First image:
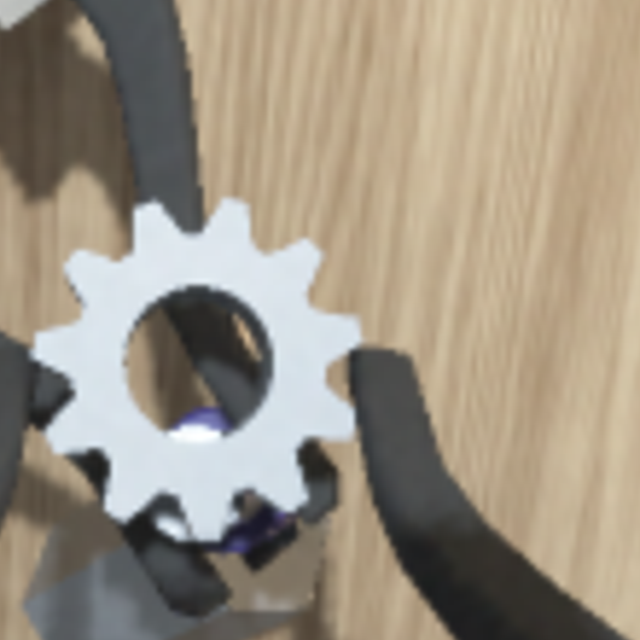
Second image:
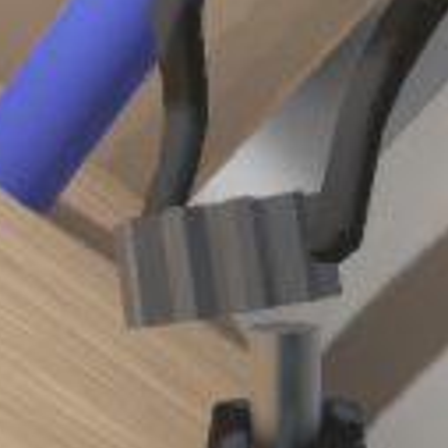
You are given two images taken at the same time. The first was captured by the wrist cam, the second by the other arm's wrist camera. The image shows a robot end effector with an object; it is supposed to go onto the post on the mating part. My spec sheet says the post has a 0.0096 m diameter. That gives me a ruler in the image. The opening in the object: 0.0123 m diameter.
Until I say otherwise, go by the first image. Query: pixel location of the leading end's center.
(192, 370)

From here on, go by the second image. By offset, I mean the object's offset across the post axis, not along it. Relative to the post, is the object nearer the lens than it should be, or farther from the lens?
Nearer

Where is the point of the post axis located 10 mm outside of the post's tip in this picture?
(284, 250)

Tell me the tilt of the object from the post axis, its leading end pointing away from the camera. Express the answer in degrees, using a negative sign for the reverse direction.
-7

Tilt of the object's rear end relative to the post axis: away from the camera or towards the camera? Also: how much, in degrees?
away, 7 deg

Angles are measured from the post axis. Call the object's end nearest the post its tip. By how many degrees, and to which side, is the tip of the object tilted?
8° to the right

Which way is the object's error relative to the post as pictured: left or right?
Left

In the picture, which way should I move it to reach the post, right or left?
right

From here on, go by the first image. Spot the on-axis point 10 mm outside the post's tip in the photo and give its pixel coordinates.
(177, 486)

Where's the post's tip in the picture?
(193, 483)

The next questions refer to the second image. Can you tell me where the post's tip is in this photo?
(285, 327)

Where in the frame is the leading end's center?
(235, 311)

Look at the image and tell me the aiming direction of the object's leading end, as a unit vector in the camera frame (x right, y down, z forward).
[0.15, 0.98, -0.16]

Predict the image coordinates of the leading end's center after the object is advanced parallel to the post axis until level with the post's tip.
(235, 337)

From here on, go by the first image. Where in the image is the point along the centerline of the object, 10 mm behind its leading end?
(197, 364)

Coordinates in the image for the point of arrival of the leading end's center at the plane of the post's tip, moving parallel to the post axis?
(196, 371)

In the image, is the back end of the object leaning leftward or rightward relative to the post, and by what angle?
Rightward, 10°

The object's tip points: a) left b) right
a
